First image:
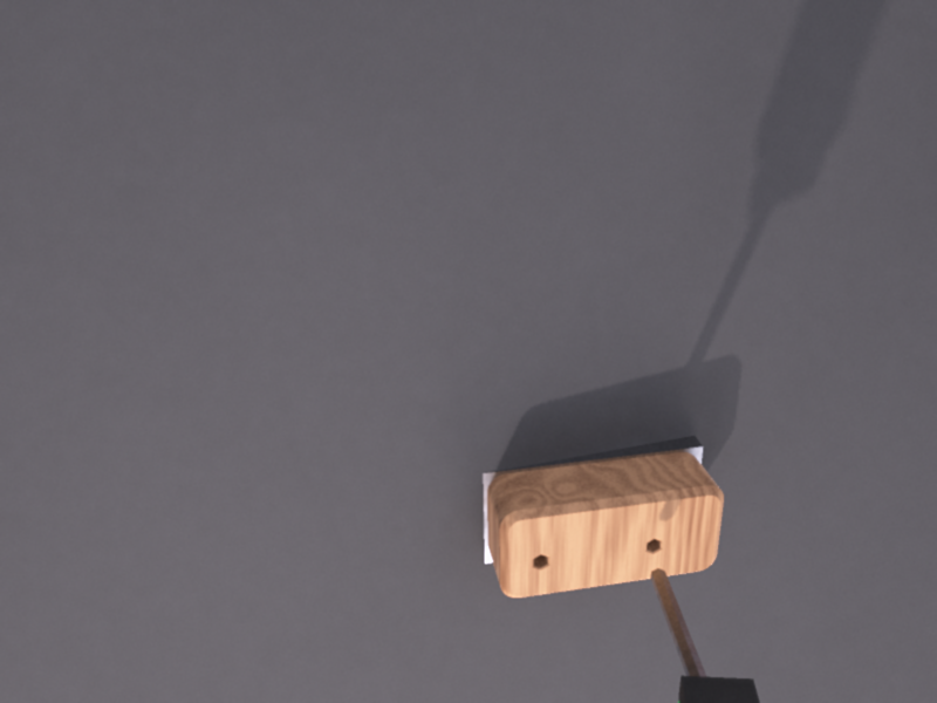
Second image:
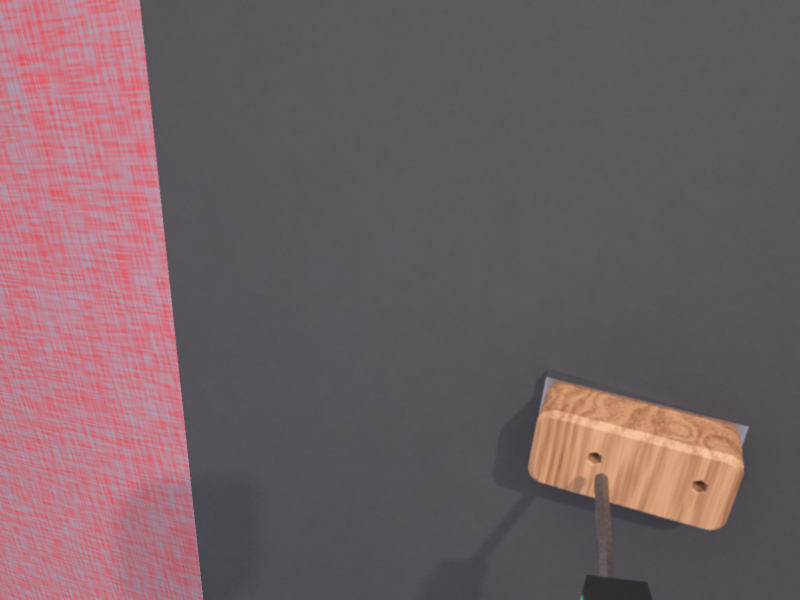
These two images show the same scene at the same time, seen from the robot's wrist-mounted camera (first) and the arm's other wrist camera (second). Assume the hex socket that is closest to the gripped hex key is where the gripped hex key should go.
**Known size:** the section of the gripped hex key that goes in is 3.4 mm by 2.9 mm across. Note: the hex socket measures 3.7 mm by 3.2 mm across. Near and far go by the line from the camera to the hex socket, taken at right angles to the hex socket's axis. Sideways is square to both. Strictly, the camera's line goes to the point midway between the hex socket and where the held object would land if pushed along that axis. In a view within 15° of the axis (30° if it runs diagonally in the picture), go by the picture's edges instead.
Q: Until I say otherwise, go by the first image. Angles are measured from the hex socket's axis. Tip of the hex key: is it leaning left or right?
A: Right.
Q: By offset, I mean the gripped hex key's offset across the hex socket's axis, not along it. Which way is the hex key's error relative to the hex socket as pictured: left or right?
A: Left
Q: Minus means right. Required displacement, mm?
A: -2 mm
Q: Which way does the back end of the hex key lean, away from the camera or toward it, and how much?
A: Toward the camera, 6 degrees.
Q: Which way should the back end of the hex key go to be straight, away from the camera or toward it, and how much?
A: Away from the camera, 6 degrees.
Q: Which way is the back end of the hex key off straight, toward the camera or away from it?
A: Toward the camera, by 6°.
